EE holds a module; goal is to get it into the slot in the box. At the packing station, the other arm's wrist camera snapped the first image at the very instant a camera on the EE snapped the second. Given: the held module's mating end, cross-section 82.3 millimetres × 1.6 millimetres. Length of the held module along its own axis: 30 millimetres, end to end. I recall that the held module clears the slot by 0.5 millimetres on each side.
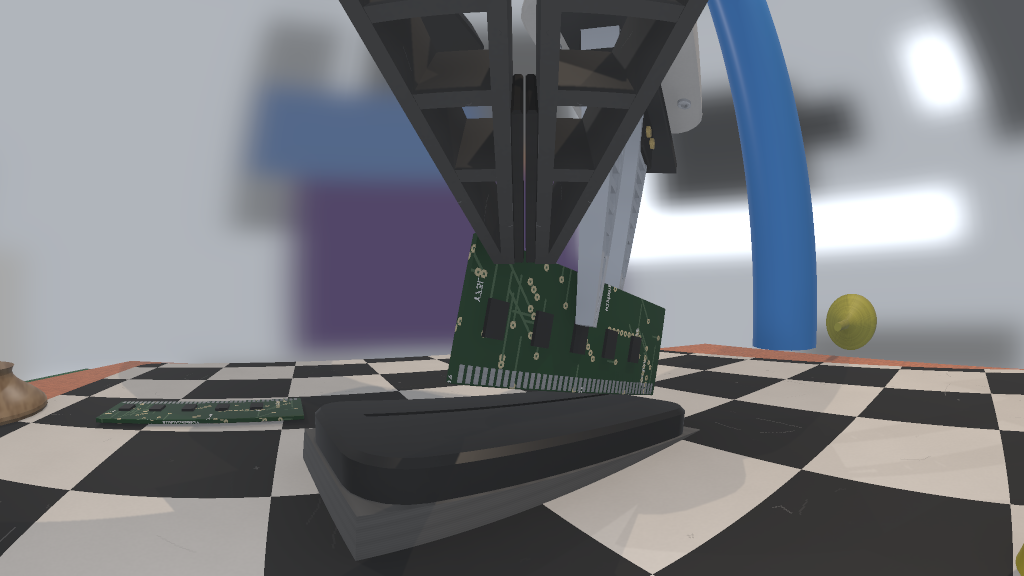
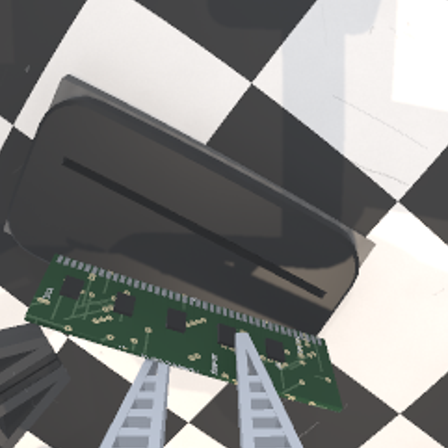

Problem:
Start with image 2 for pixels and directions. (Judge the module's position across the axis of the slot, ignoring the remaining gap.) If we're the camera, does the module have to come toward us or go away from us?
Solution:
toward us
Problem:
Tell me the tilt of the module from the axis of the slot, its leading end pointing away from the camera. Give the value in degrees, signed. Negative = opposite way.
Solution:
-3
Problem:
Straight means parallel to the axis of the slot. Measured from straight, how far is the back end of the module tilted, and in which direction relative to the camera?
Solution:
3°, away from the camera
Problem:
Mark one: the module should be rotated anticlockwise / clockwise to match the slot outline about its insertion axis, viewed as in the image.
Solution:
clockwise
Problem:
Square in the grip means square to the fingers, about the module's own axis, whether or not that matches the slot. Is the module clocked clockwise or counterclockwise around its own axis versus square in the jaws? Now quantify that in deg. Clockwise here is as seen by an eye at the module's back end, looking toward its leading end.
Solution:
21° clockwise
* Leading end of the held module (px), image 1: (578, 392)
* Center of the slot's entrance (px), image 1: (510, 405)
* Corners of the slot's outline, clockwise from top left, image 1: (367, 413), (602, 393), (608, 394), (370, 416)
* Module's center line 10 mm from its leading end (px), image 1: (585, 355)
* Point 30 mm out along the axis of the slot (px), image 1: (515, 298)
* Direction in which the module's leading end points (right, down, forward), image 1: [-0.17, 0.98, -0.12]
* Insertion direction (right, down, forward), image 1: [-0.04, 1.00, -0.07]
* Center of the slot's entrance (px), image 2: (195, 228)
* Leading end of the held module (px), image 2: (194, 300)
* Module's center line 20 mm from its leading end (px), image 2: (192, 344)
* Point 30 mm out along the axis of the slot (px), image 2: (179, 274)
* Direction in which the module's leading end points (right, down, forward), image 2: [0.00, -0.53, 0.85]
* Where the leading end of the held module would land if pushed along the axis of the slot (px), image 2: (197, 291)
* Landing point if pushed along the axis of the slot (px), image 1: (577, 413)
